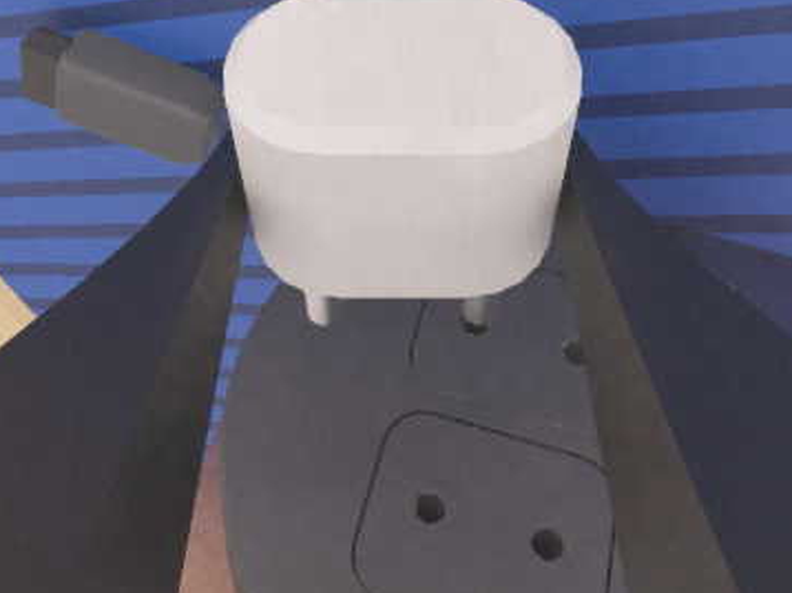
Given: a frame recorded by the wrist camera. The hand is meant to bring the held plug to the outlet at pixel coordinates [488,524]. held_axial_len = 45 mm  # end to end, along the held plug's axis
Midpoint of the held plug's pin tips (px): [402, 311]
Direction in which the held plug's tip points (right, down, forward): [0.00, 0.64, 0.77]
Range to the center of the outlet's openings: 16.4 cm
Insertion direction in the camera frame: [-0.10, 0.67, 0.73]
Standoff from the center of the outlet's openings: 49.2 mm
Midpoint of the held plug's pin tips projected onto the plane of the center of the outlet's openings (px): [371, 475]

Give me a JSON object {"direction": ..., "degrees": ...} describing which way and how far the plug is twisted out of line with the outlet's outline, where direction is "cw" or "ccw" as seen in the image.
{"direction": "ccw", "degrees": 15}

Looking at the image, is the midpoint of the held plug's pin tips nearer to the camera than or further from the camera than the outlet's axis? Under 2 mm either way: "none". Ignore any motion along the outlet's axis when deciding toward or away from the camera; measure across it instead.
none

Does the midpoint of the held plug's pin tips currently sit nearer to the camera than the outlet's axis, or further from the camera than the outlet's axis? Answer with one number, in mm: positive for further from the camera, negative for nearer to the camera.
1.0

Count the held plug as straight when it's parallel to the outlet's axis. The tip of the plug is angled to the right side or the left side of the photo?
It is angled to the right side.

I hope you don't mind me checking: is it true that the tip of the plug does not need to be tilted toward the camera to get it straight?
No

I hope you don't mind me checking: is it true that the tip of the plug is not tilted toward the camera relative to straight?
Yes

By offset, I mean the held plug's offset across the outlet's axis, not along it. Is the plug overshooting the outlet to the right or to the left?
left

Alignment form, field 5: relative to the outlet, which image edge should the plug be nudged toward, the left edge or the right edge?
Right edge
